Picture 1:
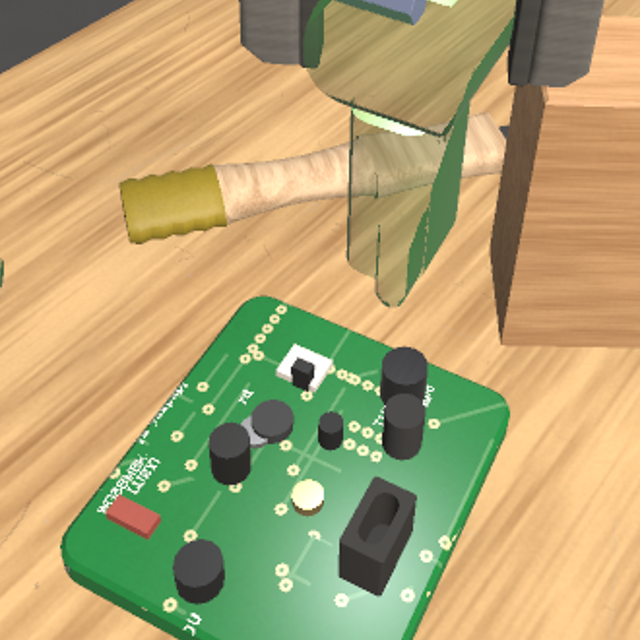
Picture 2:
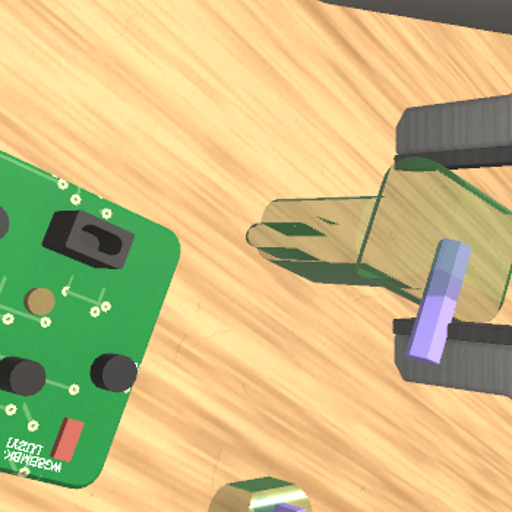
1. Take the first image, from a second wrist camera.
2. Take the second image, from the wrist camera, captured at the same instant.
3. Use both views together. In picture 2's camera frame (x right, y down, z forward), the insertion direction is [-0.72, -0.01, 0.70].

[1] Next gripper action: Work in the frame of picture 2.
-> It's lined up and straight, so guide it straight in.
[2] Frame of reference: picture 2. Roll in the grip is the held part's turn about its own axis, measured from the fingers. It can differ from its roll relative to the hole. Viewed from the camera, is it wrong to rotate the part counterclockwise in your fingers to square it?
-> No
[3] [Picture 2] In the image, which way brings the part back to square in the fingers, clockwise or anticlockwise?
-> anticlockwise
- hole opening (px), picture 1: (378, 518)
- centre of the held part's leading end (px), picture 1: (398, 288)
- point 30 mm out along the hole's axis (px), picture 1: (389, 392)
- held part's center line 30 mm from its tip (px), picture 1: (414, 81)
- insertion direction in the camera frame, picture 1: [-0.06, 0.78, 0.63]
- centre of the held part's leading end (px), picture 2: (262, 241)
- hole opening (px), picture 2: (101, 240)
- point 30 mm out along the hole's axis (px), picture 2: (190, 240)
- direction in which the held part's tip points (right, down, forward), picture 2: [-0.72, -0.01, 0.70]
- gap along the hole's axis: 49.4 mm
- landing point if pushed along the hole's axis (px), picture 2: (100, 239)
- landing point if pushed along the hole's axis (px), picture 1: (379, 517)
